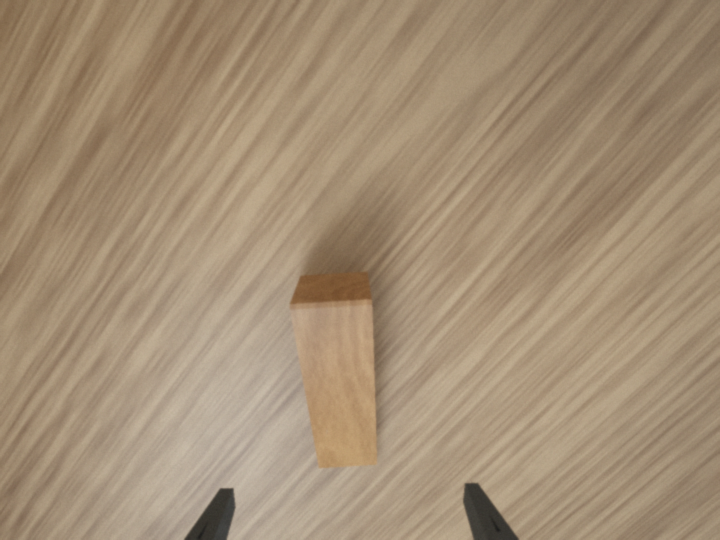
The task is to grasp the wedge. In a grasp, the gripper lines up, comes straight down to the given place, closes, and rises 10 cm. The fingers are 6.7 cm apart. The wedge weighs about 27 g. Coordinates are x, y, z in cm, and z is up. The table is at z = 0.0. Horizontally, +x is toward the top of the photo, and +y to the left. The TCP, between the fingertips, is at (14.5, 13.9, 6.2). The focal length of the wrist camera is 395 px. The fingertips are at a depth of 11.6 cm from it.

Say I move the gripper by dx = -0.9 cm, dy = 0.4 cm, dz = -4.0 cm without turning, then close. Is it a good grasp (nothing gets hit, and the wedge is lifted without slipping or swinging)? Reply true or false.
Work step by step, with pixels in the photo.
Open fingertips: (253, 430) and (423, 427)
Their height above the table: 2.2 cm
Way in: clear.
Between the pads: nothing. They close 0.7 cm short of it.
Answer: false

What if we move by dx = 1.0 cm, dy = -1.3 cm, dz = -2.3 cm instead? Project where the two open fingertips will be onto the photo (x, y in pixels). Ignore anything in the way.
(289, 417) and (485, 413)

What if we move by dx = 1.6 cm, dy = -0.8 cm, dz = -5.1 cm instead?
(286, 359) and (451, 357)

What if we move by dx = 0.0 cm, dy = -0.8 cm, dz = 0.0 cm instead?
(261, 496) and (489, 492)

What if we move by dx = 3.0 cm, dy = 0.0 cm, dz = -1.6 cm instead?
(240, 378) and (456, 375)

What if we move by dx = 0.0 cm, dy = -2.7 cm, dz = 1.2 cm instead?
(325, 532) and (575, 526)

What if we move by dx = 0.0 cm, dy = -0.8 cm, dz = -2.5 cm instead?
(277, 436) and (465, 433)
